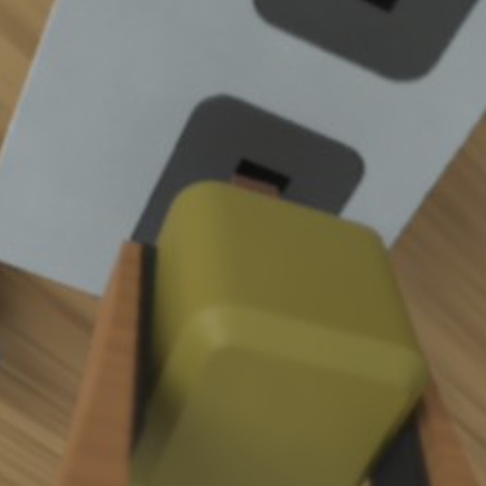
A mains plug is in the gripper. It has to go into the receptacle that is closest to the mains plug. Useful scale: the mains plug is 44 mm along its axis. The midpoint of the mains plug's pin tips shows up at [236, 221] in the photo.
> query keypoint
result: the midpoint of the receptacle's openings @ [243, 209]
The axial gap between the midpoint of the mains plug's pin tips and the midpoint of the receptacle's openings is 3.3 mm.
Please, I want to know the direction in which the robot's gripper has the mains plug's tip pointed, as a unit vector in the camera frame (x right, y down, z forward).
[-0.11, -0.63, 0.77]

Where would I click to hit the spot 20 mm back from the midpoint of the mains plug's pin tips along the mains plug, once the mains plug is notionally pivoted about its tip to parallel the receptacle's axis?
[230, 315]

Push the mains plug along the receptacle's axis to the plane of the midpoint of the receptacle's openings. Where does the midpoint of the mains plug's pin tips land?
[237, 207]

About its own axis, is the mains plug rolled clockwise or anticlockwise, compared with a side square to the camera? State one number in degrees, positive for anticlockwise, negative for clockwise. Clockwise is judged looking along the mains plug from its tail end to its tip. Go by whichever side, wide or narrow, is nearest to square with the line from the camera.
-29

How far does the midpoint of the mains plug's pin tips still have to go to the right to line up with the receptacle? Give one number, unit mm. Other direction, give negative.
+1.0

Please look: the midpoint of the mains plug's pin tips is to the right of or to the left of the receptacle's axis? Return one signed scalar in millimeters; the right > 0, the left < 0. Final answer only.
-1.0

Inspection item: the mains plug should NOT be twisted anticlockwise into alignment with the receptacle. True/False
True

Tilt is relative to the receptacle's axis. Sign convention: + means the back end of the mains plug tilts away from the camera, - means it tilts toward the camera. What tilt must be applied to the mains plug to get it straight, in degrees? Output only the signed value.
+3

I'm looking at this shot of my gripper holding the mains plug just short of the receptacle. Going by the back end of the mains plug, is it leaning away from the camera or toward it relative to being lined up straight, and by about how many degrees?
Toward the camera, 3°

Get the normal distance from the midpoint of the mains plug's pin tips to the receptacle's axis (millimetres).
1.0
